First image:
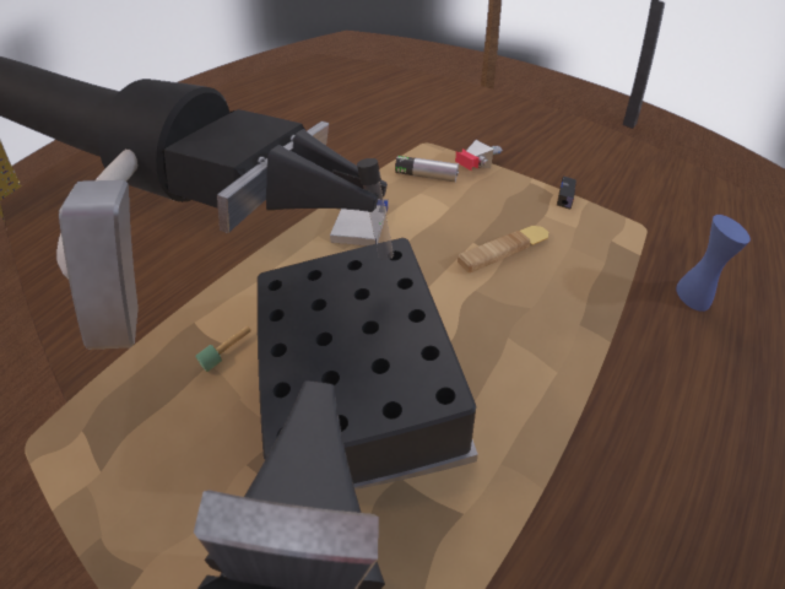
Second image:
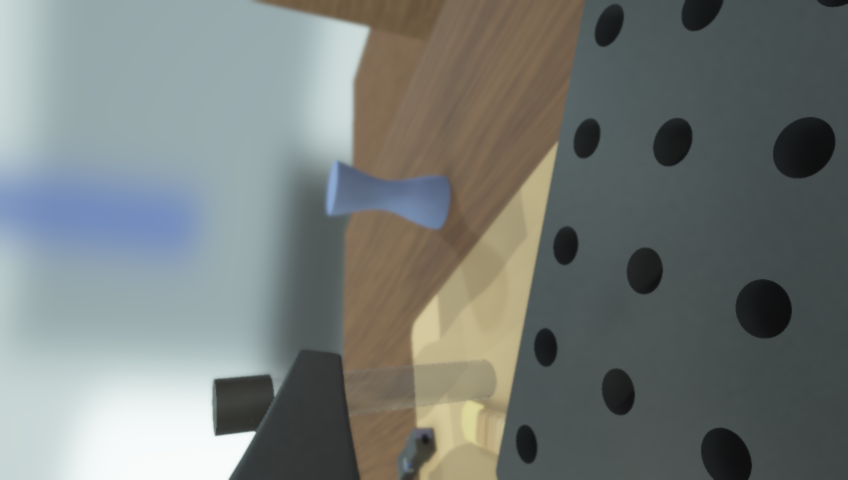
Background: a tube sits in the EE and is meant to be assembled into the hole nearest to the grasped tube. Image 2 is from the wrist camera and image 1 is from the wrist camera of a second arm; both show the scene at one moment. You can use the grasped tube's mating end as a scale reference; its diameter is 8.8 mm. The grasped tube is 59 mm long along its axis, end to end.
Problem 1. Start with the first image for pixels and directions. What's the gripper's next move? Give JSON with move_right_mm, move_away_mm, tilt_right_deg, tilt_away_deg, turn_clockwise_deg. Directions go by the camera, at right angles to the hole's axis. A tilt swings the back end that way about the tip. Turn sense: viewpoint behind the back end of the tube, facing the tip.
{"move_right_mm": 8.6, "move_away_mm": -3.6, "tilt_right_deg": 2, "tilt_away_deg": -4, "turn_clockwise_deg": 0}
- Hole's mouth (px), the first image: (405, 283)
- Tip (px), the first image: (386, 256)
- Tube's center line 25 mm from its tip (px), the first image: (378, 219)
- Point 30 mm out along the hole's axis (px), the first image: (400, 245)
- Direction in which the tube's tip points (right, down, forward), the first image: [0.15, 0.73, 0.67]
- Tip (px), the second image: (487, 378)
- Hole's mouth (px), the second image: (545, 347)
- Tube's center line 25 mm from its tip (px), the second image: (385, 389)
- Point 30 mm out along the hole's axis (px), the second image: (440, 345)
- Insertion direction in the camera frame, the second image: [0.91, 0.09, 0.41]
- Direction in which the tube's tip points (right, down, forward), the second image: [0.91, 0.01, 0.41]
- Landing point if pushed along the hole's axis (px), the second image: (560, 377)
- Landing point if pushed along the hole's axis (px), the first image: (390, 281)
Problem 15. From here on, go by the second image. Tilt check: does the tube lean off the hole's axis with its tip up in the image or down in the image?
Up
